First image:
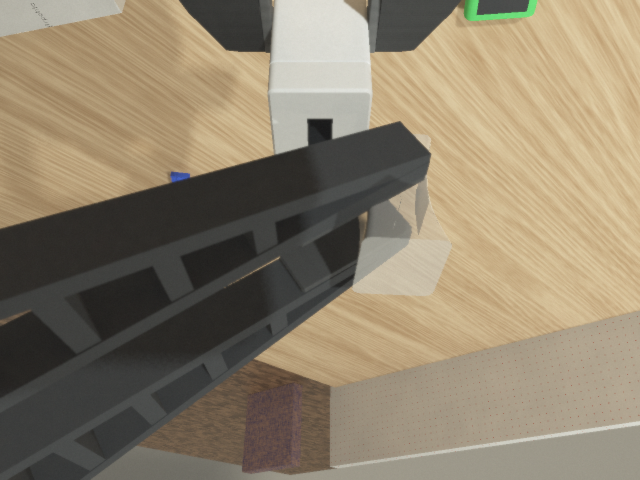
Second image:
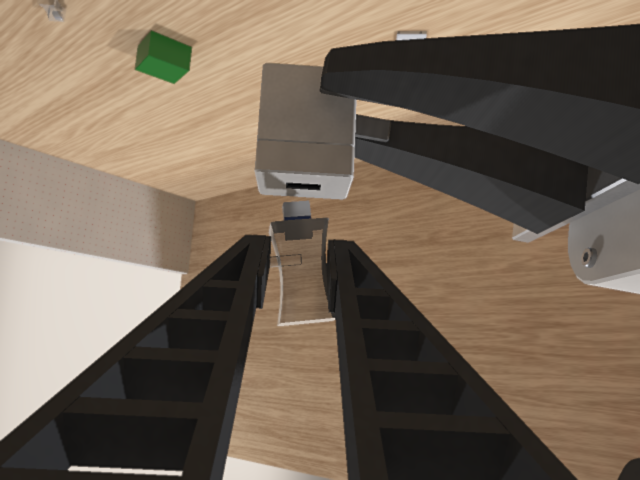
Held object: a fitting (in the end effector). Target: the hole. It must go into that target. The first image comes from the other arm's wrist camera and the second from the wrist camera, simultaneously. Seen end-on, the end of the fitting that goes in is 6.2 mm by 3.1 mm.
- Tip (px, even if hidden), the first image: (384, 142)
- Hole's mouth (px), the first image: (319, 133)
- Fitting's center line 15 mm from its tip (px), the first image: (392, 204)
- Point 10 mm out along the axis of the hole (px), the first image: (319, 179)
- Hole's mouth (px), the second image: (303, 186)
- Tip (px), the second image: (295, 203)
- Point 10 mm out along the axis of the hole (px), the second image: (300, 231)
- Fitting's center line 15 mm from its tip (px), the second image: (301, 266)
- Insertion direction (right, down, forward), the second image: [0.05, -0.98, 0.20]
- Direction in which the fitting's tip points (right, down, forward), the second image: [-0.10, -0.98, 0.19]
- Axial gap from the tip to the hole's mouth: 0.06 cm
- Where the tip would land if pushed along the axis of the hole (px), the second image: (295, 200)
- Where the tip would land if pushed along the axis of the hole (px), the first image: (384, 139)

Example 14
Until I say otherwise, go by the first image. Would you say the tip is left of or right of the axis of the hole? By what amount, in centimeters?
1.12 cm right

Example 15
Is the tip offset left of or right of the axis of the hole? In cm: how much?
1.12 cm right

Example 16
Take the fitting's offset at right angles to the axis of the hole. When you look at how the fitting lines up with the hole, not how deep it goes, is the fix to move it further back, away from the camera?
No

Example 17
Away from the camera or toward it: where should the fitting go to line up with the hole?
Toward it

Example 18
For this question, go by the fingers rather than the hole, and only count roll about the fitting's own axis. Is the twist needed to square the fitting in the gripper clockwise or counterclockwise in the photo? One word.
counterclockwise

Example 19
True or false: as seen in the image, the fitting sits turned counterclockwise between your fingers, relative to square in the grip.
False

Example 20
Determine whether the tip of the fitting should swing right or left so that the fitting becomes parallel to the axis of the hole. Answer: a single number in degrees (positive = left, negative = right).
-1

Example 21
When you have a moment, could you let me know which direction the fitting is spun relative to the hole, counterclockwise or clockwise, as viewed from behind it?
Clockwise

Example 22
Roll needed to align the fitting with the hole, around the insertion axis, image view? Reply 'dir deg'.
ccw 5

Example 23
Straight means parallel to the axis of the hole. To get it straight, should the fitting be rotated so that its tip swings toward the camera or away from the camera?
Toward the camera

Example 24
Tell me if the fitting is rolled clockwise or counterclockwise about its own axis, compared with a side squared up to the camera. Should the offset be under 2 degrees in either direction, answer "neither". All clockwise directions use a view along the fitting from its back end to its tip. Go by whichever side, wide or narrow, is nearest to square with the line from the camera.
Clockwise
